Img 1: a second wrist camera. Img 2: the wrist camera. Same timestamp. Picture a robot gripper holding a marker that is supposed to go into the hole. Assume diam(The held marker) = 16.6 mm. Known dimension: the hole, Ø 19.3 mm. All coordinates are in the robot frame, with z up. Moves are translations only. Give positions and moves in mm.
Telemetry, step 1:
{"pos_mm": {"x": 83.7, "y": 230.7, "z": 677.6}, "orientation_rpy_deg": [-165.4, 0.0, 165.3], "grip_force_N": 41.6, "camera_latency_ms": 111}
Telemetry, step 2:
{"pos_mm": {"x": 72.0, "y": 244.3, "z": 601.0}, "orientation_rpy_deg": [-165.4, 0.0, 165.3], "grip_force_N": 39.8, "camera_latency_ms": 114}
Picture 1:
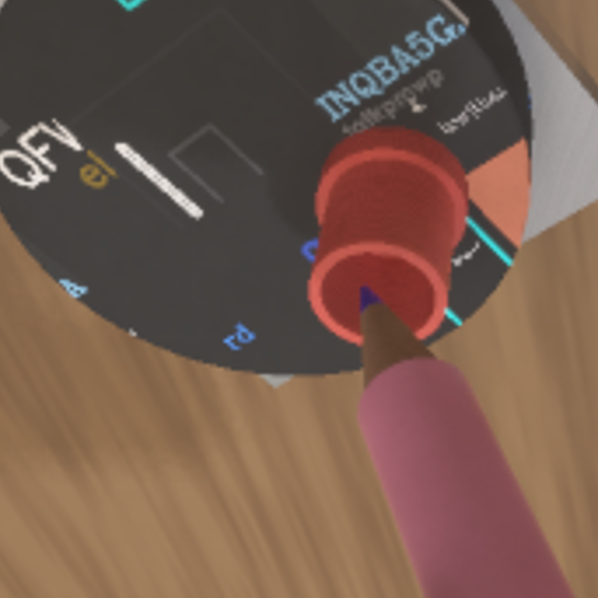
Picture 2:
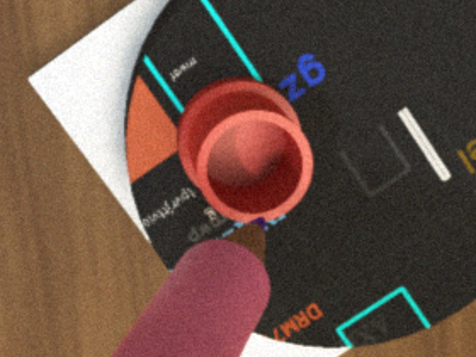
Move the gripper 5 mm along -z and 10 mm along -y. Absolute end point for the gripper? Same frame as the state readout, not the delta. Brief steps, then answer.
Now at {"x": 72.0, "y": 244.3, "z": 601.0}
Move by {"x": 0.0, "y": -10.0, "z": -5.0}
x: 72.0 + 0.0 = 72.0
y: 244.3 - 10.0 = 234.3
z: 601.0 - 5.0 = 596.0
=> {"x": 72.0, "y": 234.3, "z": 596.0}
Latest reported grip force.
39.8 N
